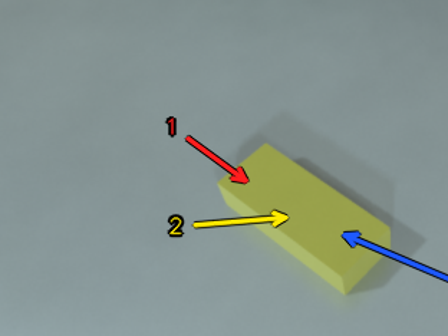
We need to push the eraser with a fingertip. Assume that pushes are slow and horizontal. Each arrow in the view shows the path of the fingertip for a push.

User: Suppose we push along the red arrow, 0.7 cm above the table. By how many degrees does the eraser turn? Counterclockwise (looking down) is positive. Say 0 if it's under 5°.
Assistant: 0
